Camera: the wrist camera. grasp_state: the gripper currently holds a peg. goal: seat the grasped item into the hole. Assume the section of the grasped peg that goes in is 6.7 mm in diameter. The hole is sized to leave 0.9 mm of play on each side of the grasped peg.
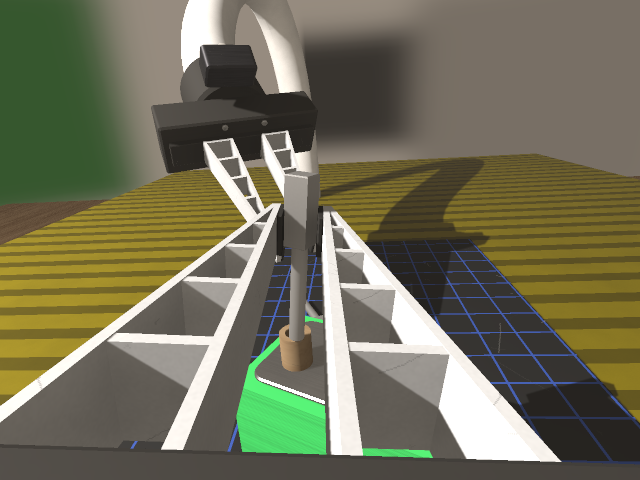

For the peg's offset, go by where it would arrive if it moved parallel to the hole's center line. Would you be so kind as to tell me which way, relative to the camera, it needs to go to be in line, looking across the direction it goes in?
Away from the camera

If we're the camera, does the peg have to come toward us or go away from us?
away from us

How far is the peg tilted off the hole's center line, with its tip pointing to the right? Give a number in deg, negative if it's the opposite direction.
-6

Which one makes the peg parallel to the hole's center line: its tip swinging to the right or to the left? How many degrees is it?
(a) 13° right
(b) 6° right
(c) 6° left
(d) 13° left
b

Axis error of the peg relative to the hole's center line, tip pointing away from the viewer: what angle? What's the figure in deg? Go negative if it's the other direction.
1

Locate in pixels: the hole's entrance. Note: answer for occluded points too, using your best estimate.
(294, 332)

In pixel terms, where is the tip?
(296, 337)

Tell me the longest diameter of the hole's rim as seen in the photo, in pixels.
19 px

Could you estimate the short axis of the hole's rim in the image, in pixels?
11 px

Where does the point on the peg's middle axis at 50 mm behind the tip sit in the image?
(300, 229)

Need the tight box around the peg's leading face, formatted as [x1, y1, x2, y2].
[289, 332, 304, 341]

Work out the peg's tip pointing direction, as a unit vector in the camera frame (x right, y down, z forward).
[-0.05, 0.94, 0.34]

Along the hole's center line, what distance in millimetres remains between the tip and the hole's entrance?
1.8 mm

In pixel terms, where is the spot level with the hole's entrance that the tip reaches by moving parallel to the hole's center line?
(296, 340)

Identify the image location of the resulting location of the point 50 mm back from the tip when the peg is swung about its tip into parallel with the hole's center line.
(286, 229)

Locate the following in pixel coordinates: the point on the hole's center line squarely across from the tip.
(294, 328)
